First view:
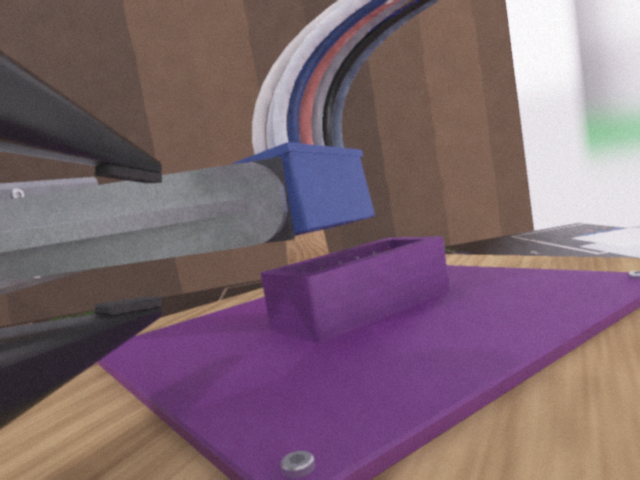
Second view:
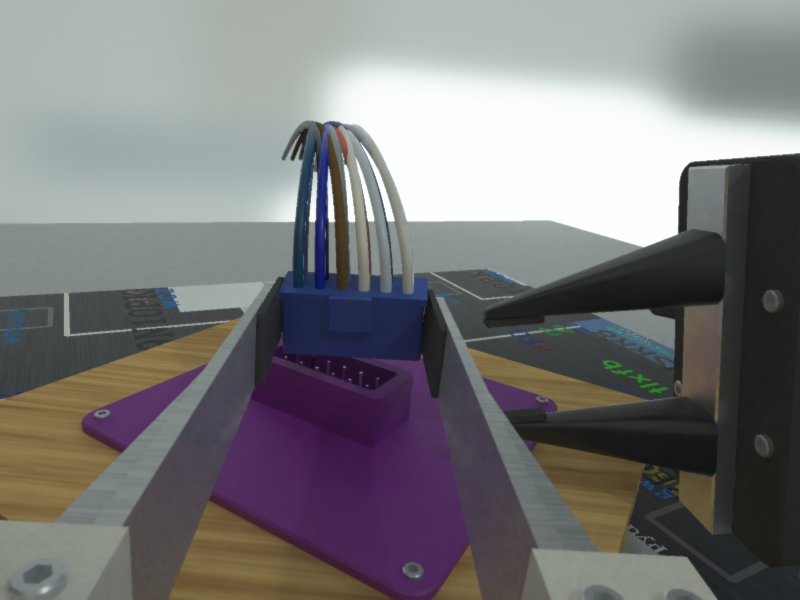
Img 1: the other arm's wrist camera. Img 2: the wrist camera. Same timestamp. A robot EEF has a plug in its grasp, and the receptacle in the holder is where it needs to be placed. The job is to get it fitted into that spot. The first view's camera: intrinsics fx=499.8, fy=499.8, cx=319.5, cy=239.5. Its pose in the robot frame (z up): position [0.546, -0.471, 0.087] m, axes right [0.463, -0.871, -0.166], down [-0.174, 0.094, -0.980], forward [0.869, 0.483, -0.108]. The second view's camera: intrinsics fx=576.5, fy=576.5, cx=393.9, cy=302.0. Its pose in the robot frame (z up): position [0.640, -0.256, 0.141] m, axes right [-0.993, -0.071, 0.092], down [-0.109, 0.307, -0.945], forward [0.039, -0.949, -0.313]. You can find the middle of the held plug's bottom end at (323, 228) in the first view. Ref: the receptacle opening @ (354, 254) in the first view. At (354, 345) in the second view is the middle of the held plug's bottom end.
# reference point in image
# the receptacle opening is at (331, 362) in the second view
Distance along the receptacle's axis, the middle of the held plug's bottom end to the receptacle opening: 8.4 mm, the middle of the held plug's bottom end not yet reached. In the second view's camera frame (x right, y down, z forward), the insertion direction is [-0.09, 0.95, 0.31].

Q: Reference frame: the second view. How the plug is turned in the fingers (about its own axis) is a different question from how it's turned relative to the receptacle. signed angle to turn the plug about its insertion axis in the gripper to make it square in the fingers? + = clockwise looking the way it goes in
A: -5°

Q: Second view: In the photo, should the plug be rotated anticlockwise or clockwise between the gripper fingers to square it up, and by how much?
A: It should be rotated 5° anticlockwise between the fingers.

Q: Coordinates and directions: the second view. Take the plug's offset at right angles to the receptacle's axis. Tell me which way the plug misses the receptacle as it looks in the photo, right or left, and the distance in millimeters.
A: Right, 6.6 millimeters

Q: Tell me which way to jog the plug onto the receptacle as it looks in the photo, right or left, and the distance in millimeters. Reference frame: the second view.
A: Left, 6.6 millimeters

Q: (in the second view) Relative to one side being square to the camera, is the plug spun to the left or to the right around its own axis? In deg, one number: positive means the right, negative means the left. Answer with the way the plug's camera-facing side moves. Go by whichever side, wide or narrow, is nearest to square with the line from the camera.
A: -7

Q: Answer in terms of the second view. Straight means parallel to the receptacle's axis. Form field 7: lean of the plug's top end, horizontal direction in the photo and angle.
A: Left, 4°

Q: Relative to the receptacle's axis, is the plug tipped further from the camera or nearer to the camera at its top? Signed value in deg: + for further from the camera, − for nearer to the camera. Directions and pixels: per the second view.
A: -7

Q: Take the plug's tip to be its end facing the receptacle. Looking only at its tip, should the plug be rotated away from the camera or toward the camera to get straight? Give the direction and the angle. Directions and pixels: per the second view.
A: Toward the camera, 7°

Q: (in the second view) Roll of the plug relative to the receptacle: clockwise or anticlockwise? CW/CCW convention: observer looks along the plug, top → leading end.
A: anticlockwise

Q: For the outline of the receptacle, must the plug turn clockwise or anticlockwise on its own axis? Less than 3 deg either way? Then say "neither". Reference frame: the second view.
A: clockwise

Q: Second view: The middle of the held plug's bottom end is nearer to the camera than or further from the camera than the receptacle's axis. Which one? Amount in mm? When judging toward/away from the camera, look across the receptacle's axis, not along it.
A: nearer, 5.0 mm
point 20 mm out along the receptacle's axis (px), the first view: (342, 179)
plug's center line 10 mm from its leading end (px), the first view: (313, 190)
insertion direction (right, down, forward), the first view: [0.17, 0.98, 0.11]
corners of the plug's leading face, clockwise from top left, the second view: (293, 329), (421, 336), (420, 361), (282, 354)
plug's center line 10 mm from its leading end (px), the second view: (354, 314)
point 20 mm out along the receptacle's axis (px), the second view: (335, 300)
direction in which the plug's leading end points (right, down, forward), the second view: [-0.03, 0.90, 0.43]
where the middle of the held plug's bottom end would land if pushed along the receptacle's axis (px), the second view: (352, 371)
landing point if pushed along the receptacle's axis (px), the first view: (328, 261)

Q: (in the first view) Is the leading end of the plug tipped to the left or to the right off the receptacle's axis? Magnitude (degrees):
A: right, 5 deg

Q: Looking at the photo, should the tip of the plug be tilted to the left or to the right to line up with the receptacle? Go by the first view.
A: To the left.
